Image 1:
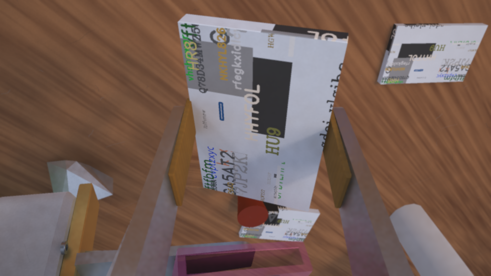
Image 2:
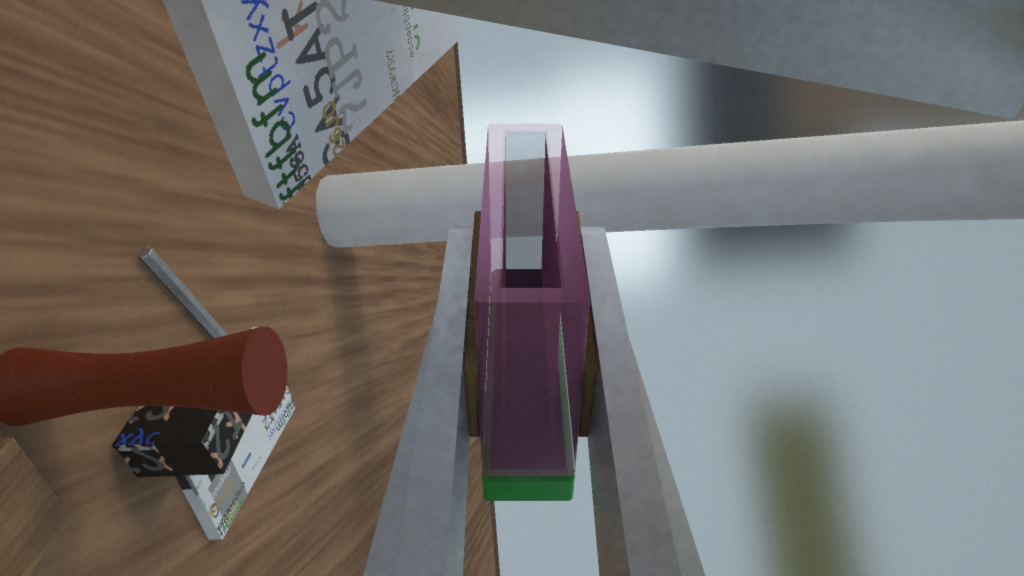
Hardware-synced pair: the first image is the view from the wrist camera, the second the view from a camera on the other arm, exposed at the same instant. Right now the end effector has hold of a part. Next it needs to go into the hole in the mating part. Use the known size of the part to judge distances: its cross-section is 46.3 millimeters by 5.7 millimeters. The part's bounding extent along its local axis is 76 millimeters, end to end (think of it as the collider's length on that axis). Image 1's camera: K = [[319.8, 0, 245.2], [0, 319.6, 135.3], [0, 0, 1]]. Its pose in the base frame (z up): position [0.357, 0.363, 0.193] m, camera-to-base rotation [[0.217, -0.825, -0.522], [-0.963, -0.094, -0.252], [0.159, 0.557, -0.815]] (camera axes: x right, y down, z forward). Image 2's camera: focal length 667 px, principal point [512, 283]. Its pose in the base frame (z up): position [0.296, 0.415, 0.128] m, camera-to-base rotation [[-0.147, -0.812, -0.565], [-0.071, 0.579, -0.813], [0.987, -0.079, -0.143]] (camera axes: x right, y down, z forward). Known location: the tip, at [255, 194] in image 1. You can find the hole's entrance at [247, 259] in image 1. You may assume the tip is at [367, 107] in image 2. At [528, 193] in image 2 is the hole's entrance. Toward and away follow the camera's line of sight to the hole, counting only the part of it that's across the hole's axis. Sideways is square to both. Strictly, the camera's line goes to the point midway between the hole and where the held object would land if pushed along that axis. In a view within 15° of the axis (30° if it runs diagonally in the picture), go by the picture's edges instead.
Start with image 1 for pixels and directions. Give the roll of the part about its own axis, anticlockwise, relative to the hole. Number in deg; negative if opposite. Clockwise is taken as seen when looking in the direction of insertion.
-27

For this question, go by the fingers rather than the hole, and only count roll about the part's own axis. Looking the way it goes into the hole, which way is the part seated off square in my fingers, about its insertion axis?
Clockwise

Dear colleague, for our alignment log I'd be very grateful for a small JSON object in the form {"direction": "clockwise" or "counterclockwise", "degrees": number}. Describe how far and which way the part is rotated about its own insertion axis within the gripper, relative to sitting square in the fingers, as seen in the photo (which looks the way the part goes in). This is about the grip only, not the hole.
{"direction": "clockwise", "degrees": 15}

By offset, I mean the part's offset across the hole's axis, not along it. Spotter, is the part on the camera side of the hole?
No

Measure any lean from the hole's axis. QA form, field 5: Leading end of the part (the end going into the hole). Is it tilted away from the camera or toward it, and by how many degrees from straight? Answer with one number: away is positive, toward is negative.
8°

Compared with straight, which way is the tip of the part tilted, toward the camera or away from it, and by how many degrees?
Away from the camera, 8°

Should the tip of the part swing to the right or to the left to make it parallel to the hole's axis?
left

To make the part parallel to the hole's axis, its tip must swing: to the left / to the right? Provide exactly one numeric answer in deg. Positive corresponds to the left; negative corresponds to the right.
+12

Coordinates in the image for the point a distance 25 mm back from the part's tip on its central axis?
[256, 154]

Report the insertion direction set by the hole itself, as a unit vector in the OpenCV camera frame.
[-0.24, 0.73, 0.64]

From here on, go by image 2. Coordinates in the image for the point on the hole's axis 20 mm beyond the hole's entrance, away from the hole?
[530, 58]

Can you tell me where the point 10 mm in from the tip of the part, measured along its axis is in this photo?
[354, 45]

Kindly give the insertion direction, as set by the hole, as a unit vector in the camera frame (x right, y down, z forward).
[0.00, 0.81, 0.58]

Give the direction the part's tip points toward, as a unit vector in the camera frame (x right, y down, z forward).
[0.01, 0.65, 0.76]

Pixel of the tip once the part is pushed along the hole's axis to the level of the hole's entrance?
[375, 175]

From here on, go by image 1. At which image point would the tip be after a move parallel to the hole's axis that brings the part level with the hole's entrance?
[249, 209]

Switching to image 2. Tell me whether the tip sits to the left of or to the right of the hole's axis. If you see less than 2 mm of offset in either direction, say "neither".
left

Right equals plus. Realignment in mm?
23 mm
